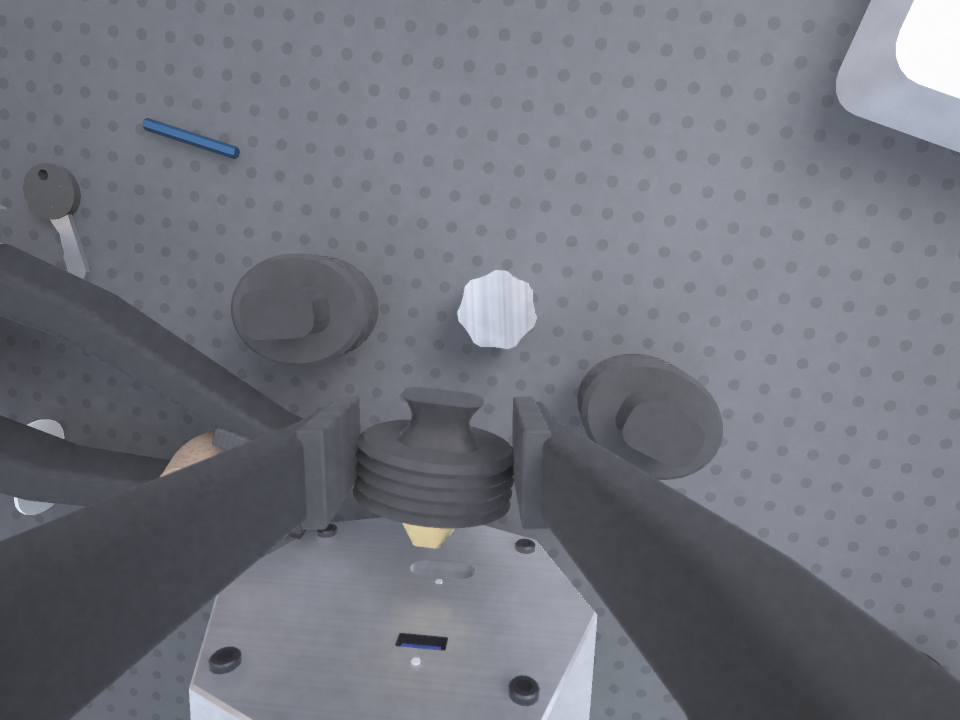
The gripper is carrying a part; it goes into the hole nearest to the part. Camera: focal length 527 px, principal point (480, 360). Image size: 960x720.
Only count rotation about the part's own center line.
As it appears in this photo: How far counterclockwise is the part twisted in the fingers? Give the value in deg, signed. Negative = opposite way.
0
